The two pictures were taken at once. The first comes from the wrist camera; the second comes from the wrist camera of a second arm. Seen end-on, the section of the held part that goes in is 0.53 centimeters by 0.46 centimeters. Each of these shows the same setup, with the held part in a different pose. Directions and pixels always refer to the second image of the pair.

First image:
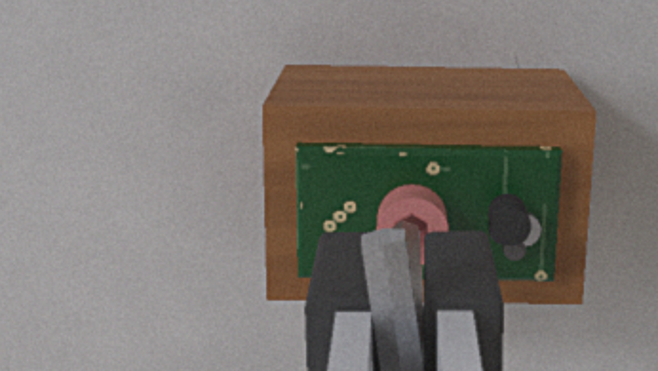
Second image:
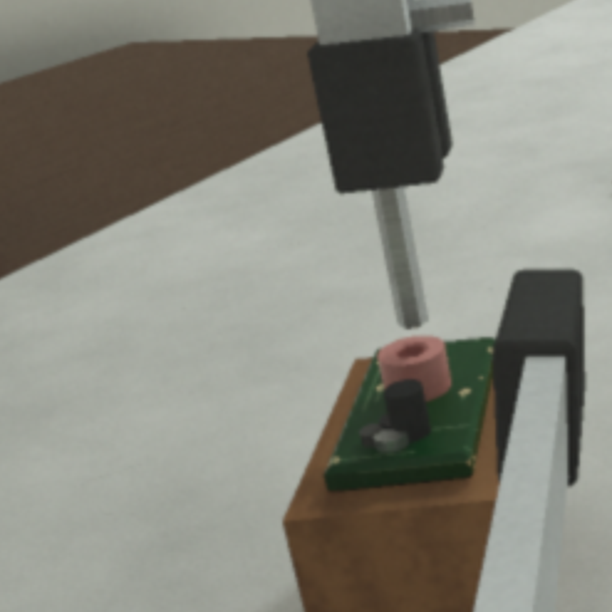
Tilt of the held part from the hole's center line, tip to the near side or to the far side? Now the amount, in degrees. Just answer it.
0.0°
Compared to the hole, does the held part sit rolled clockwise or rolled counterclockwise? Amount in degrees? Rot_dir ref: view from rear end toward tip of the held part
Counterclockwise, 8.6°
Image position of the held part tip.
[413, 323]
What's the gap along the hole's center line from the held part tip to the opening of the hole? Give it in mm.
4.2 mm

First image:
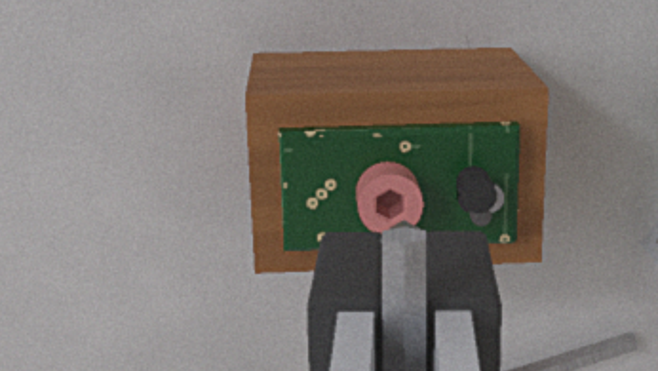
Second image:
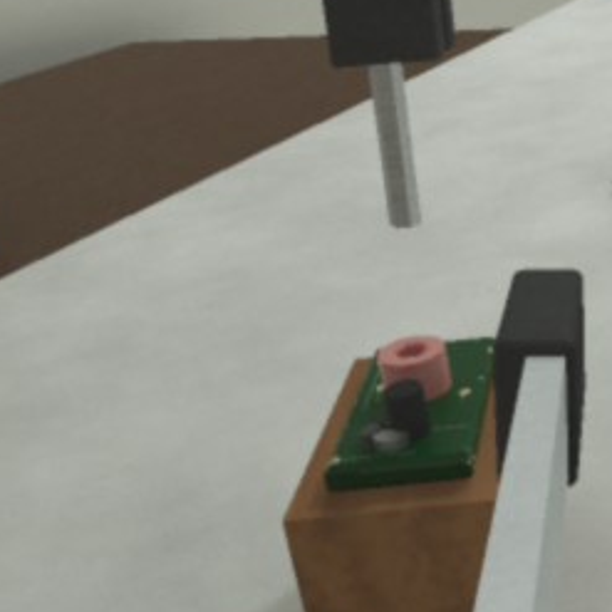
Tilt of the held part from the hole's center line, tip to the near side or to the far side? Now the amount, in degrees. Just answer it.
Near side, 4.6°
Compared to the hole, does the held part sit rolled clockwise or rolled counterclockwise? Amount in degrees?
0.0°
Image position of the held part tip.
[405, 225]
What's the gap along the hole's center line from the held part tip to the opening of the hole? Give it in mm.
22.6 mm

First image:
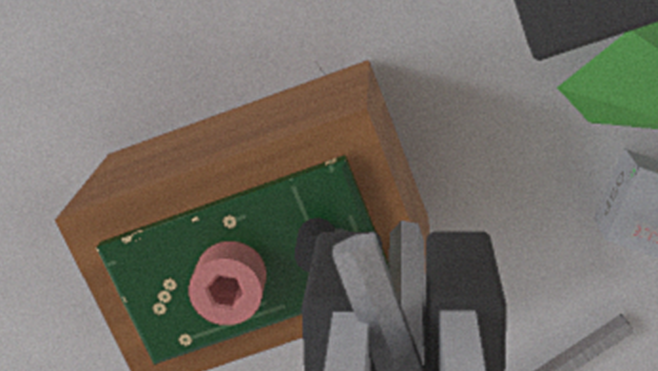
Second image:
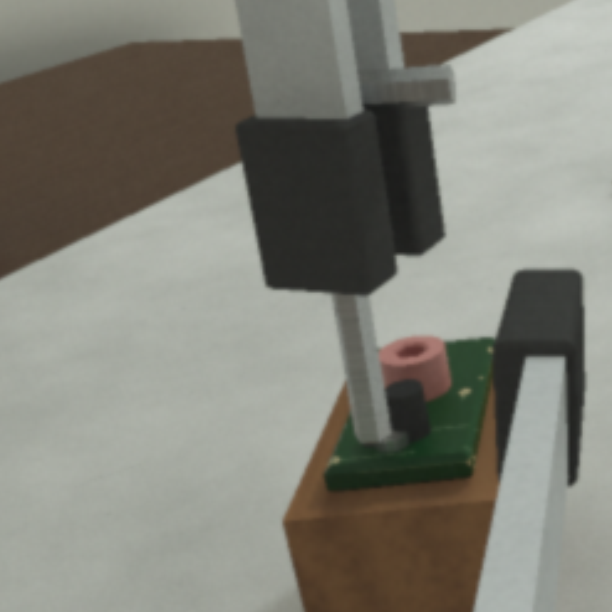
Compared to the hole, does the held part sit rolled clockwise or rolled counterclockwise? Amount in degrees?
Clockwise, 1.1°
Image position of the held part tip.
[373, 436]
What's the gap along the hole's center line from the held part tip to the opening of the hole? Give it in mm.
0.7 mm

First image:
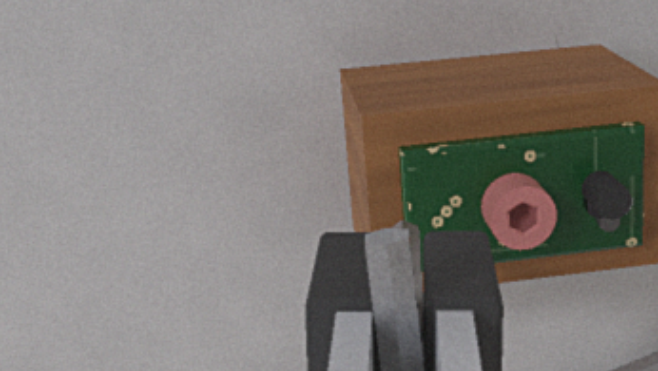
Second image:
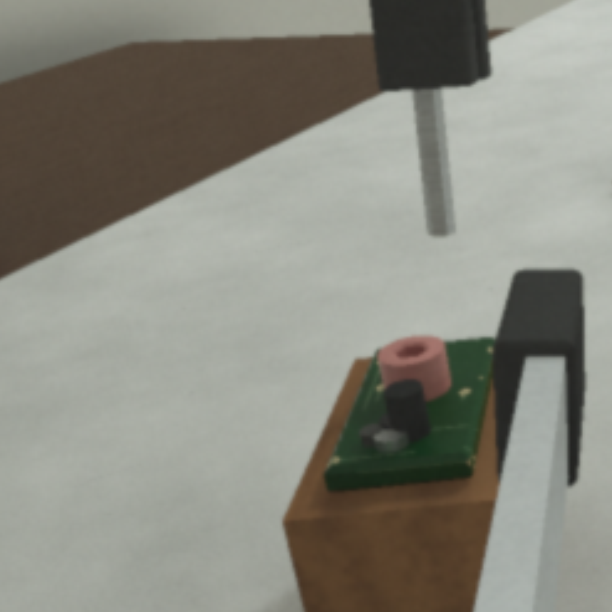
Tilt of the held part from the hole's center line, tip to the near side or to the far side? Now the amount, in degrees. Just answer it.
Near side, 8.0°
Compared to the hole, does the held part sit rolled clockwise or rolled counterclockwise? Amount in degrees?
Counterclockwise, 2.6°
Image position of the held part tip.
[441, 234]
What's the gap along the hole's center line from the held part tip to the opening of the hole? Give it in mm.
12.4 mm

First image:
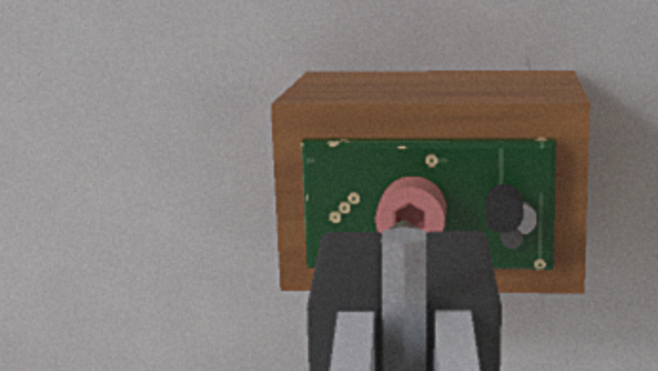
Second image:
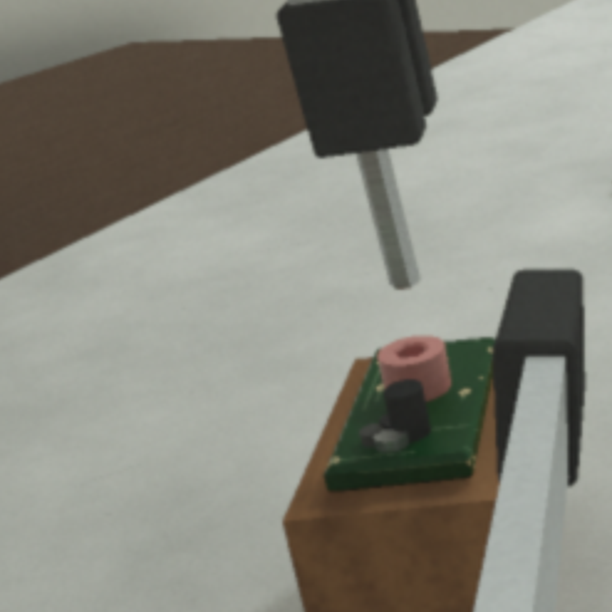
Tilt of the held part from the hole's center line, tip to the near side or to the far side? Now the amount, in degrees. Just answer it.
Far side, 4.1°
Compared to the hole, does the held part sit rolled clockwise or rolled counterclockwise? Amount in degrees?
Clockwise, 0.8°
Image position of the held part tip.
[405, 283]
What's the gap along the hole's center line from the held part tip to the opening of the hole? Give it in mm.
12.2 mm

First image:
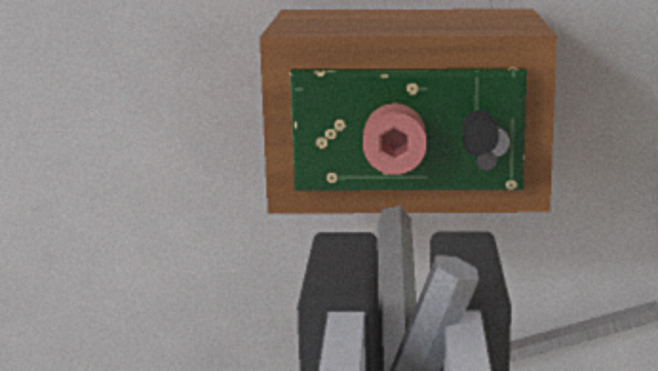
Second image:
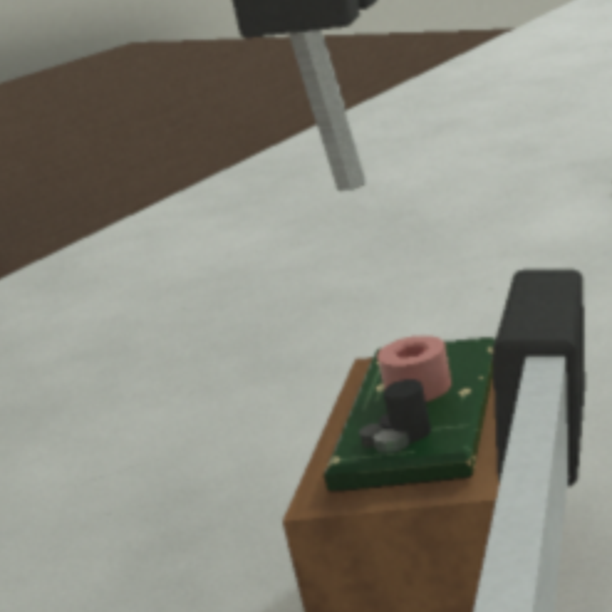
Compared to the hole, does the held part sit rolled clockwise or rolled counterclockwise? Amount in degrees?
Clockwise, 19.9°
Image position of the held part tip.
[352, 186]
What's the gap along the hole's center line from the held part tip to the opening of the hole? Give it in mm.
30.0 mm
